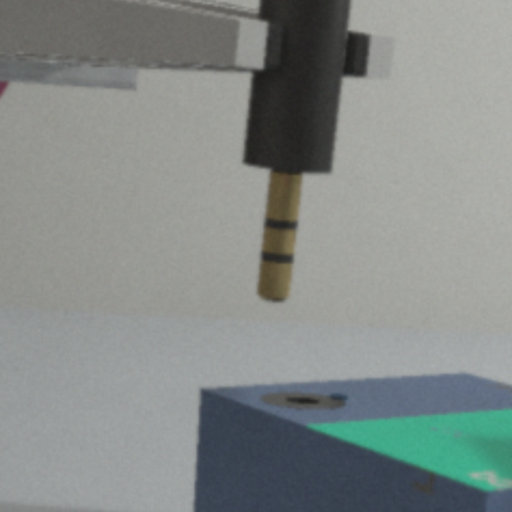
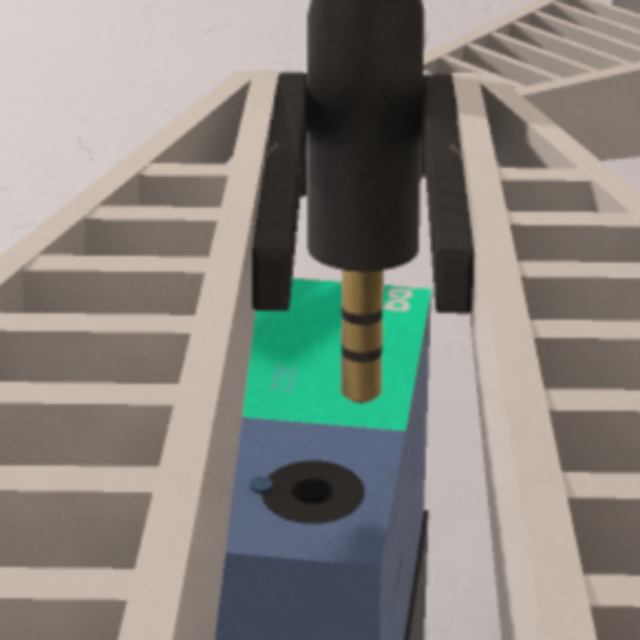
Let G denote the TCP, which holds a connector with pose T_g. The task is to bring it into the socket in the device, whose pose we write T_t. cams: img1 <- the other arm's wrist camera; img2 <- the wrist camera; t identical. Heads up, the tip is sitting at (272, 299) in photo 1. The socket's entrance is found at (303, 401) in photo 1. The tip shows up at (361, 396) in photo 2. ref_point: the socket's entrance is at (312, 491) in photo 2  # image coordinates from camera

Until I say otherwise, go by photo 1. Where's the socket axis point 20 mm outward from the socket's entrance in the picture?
(315, 214)
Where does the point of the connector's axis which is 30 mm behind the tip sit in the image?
(304, 12)
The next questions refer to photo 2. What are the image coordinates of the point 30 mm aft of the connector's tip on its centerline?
(365, 65)
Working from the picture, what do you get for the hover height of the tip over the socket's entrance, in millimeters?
11 mm
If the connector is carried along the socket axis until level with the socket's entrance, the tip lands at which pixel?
(359, 500)
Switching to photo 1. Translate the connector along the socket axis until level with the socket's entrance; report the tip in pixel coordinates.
(266, 402)
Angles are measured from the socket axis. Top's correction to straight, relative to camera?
2.9° away from the camera.
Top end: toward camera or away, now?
toward
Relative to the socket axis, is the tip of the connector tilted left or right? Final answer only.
left
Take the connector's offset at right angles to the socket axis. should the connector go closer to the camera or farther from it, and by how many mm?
farther from the camera, 2 mm
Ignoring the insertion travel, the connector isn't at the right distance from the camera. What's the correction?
Move it farther from the camera.
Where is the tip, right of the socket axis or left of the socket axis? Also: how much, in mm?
left, 4 mm
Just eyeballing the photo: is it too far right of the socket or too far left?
It's too far left.
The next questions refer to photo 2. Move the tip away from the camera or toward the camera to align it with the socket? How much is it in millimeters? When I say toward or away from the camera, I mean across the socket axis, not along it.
away, 1 mm
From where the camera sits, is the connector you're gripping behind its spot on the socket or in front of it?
In front
